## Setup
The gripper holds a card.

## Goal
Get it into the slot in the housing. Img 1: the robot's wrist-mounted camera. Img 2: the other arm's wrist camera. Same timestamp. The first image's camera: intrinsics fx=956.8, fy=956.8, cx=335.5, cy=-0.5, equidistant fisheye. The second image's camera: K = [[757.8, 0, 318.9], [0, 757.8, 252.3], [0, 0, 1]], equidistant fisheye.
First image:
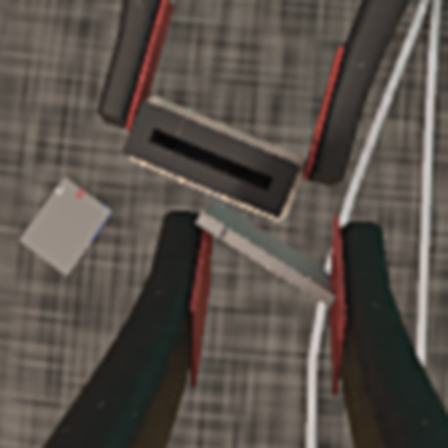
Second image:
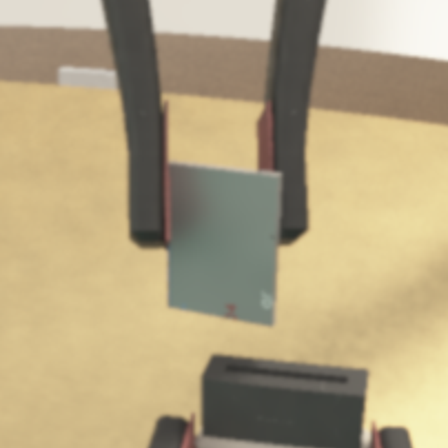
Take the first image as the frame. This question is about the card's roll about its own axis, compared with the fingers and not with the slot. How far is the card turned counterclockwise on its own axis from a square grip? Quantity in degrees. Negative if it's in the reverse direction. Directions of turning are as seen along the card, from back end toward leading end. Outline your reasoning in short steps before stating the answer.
Across its leading end, its midline runs from [212, 203] to [322, 273]
Square in the fingers, that would run from [202, 234] to [333, 242]
So it's rolled about 30° clockwise
Final answer: -30
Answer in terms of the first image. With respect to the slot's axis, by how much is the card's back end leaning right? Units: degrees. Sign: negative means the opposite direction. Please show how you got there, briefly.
Leading end at [267, 238]
30 mm back along its center line: [266, 258]
If it were straight, that would be at [266, 258]
The difference has a component of 0.0 px right
At about 6.56 px/mm, that's 0.0 / 6.56 = 0.0 mm
Its back end leans asin(0.0 / 30) = 0° that way
Final answer: 0
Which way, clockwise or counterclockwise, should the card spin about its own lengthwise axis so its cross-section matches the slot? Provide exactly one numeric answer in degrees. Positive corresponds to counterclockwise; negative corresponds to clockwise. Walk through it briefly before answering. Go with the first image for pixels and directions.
Across its leading end, its midline runs from [212, 203] to [322, 273]
Matched to the slot, that would run from [207, 214] to [328, 262]
So it's rolled about 11° clockwise
Final answer: 11
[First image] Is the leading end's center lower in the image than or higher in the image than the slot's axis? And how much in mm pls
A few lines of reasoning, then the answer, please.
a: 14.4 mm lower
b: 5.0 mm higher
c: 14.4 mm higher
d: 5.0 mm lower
Leading end at [267, 238], slot at [210, 159]
Gap along the axis ≈ 7.2 mm
Pushed straight in, it lands at [268, 235]
Its miss has a component of 74.7 px toward the bottom of the picture
Scale that way ≈ 5.19 px/mm
Offset = 74.7 / 5.19 = 14.4 mm
Final answer: a
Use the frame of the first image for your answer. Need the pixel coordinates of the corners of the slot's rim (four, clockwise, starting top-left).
[154, 127], [274, 177], [268, 192], [148, 141]
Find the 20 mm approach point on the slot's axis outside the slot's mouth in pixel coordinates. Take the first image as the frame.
[203, 162]
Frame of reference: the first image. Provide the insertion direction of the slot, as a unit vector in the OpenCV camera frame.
[-0.06, 0.15, 0.99]
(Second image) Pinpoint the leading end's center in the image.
[220, 315]
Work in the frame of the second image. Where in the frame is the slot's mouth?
[286, 374]
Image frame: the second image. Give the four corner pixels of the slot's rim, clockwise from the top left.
[227, 364], [348, 376], [347, 383], [224, 371]
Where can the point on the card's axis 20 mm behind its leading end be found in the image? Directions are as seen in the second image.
[221, 225]
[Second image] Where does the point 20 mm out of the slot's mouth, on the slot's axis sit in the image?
[290, 282]
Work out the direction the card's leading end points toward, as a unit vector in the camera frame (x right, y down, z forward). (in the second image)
[-0.06, 0.94, 0.33]
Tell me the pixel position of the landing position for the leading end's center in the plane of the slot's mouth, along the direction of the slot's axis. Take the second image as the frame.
[220, 346]
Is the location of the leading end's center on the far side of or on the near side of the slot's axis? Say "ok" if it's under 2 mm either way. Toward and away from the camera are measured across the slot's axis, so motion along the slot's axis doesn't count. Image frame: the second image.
Far side
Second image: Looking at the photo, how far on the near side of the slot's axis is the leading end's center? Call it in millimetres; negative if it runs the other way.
-11.8
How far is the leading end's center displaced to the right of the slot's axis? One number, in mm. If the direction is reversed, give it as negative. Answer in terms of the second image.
-13.8
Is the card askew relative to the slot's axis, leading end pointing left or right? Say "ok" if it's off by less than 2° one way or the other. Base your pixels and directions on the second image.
ok
